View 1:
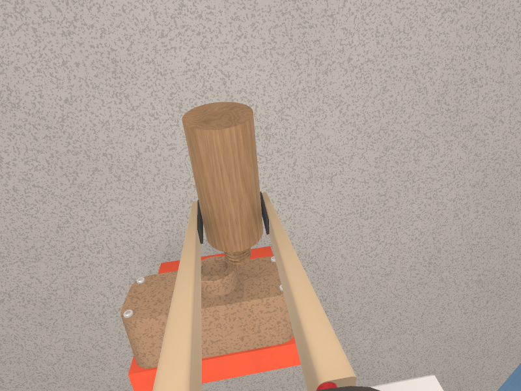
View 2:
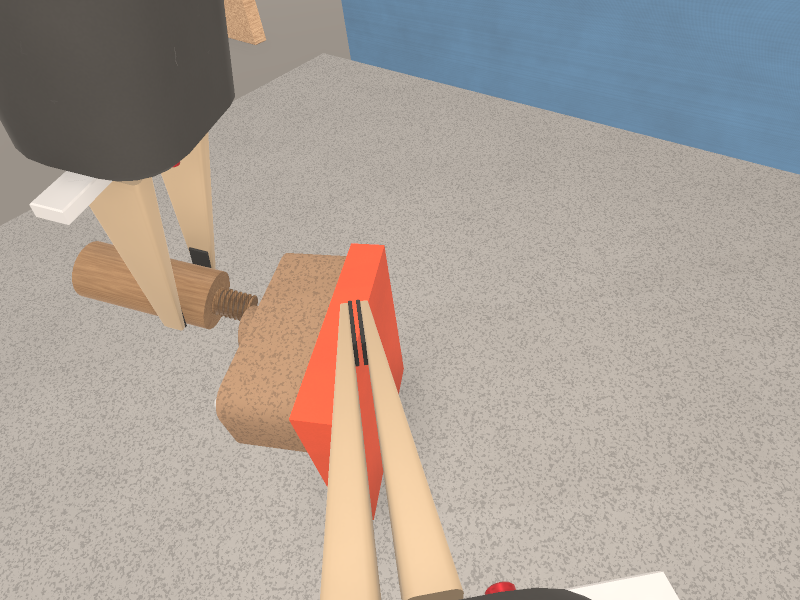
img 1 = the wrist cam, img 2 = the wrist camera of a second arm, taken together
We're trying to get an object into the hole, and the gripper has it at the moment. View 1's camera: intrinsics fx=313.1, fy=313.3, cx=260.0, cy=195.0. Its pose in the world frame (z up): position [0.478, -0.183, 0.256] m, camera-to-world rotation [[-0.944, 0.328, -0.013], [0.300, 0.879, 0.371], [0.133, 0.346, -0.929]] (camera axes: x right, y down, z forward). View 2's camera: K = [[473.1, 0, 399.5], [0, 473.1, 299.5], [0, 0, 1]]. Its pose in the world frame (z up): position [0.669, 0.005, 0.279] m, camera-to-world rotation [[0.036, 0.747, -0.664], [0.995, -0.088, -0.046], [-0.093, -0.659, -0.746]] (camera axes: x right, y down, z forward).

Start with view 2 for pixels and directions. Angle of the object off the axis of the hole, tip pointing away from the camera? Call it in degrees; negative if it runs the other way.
13
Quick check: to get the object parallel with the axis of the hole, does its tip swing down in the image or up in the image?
Up
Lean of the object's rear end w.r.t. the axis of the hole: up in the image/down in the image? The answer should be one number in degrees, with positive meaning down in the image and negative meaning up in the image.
-9
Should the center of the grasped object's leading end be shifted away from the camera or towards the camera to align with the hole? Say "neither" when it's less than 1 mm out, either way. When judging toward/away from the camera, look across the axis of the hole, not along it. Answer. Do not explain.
Towards
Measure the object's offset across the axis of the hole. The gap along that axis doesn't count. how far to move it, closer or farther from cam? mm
closer, 10 mm
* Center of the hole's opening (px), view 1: (213, 267)
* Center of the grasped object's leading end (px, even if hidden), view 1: (238, 255)
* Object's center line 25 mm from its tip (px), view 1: (233, 224)
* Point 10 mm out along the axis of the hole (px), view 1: (211, 253)
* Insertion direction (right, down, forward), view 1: [0.10, 0.93, 0.36]
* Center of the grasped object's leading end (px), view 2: (253, 309)
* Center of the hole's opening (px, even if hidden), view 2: (251, 331)
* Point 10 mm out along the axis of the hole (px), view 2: (233, 329)
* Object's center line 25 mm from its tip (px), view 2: (207, 297)
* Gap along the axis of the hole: 5 mm
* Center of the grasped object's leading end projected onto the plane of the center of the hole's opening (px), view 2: (262, 310)
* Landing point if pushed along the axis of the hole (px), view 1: (239, 262)
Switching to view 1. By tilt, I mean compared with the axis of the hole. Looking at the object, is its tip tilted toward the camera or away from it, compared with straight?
away
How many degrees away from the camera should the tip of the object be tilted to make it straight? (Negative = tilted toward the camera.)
-16°
